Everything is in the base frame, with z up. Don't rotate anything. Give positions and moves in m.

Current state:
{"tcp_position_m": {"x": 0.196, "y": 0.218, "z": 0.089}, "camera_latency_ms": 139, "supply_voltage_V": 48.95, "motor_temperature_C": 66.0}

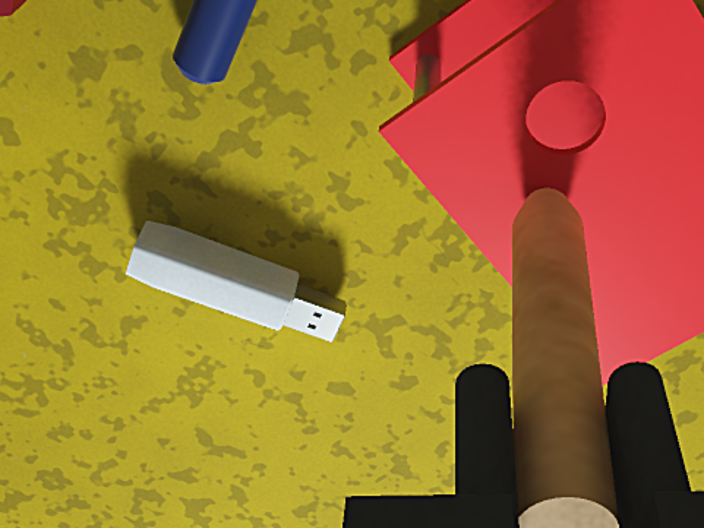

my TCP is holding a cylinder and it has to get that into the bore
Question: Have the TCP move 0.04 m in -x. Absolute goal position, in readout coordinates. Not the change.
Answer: {"x": 0.156, "y": 0.218, "z": 0.089}
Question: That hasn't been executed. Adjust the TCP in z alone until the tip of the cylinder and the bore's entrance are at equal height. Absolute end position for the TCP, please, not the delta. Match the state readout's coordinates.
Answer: {"x": 0.196, "y": 0.218, "z": 0.088}
